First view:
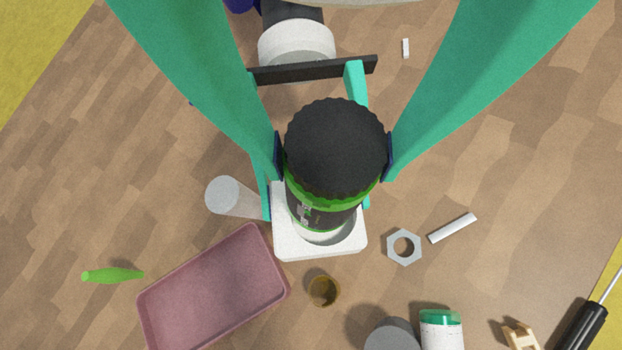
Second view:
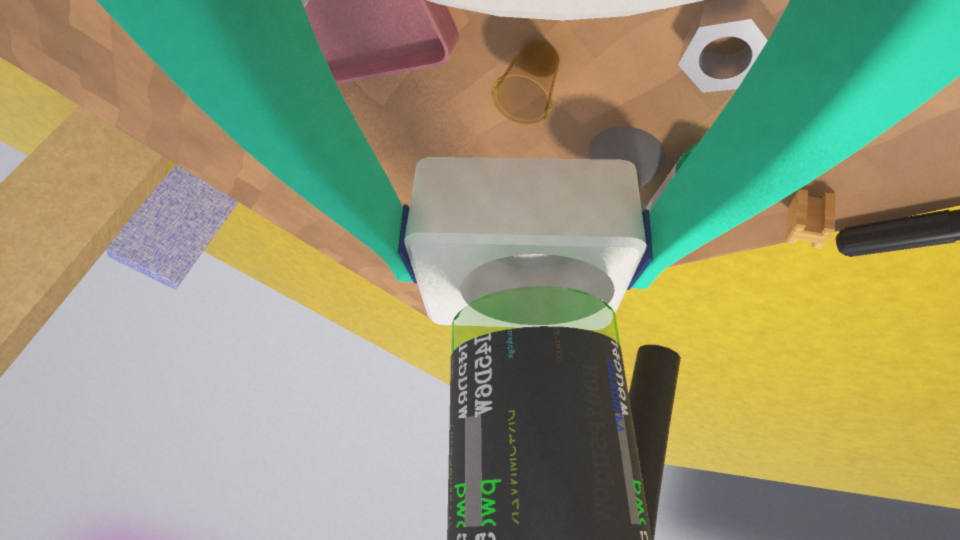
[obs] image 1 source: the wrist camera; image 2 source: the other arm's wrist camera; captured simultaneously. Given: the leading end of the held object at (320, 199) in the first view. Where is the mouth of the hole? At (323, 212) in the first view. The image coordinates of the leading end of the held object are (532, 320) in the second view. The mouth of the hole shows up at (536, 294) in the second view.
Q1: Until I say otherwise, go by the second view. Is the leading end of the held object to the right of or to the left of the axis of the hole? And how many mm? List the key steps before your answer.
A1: Leading end at (532, 320), hole at (536, 294)
Gap along the axis ≈ 12.7 mm
Pushed straight in, it lands at (532, 283)
Its miss has a component of 3.8 px to the left
Scale that way ≈ 3.1 px/mm
Offset = 3.8 / 3.1 = 1.2 mm
=> left, 1.2 mm

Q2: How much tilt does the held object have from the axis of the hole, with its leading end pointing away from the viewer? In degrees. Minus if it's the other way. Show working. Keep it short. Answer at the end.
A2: If it were straight, the held object would be seen about 66° from end-on
It's seen about 67° from end-on
Its rear end leans 67 - 66 = 1° away from the viewer, so its leading end points toward the viewer
=> -1

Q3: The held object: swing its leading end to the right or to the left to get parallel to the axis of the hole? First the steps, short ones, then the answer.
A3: Leading end at (532, 320)
50 mm back along its center line: (544, 501)
If it were straight, that would be at (531, 501)
The difference has a component of 13.0 px to the right
At about 3.97 px/mm, that's 13.0 / 3.97 = 3.3 mm
Its rear end leans asin(3.3 / 50) = 4° that way, so its leading end points to the left
=> right

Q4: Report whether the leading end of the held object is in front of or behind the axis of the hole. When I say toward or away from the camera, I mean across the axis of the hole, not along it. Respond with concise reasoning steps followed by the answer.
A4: The second view: leading end at (532, 320), hole at (536, 294)
The first view: leading end at (320, 199), hole at (323, 212)
Let g be the gap along the axis, d the offset away from the second view's camera, and s the offset to the right in the second view
s ≈ -1.2 mm
In the second view it looks 7.9 mm out along the axis: 0.89 g + 0.46 d = 7.9
In the first view it looks 9.4 mm out along the axis: 0.23 g - 0.94 d + 0.26 s = 9.4
Solving: g = 12.6 mm, d = -7.2 mm
=> in front
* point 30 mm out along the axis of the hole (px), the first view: (324, 202)
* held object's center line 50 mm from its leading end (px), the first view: (327, 175)
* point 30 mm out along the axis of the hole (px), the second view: (536, 383)
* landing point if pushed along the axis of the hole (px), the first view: (320, 203)

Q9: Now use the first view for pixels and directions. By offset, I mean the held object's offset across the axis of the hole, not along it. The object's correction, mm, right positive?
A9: 2.5 mm

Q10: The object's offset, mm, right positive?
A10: -2.5 mm
